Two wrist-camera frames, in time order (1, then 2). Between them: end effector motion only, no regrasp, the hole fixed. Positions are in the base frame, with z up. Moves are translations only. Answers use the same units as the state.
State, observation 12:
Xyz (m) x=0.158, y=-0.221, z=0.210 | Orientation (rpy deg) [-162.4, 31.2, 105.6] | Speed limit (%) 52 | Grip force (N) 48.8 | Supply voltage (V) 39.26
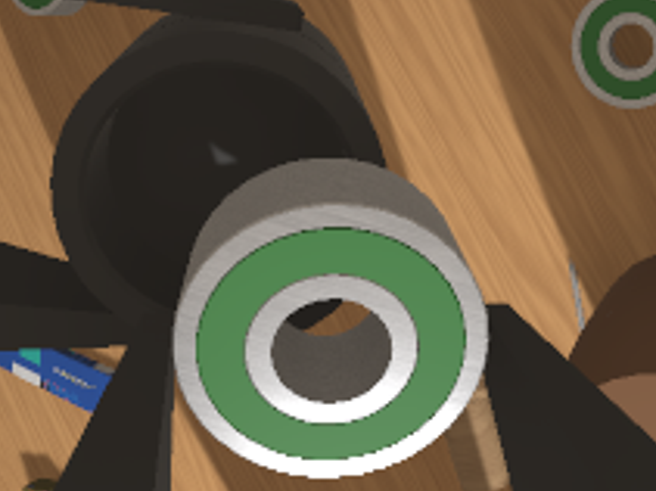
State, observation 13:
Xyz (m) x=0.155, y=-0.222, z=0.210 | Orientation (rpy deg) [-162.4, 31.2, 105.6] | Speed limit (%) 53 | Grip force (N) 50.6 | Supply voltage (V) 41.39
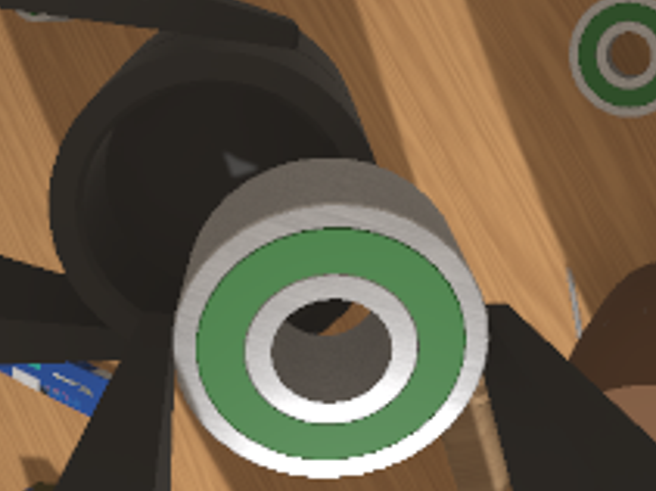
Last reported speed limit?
53%

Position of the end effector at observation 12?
x=0.158, y=-0.221, z=0.210
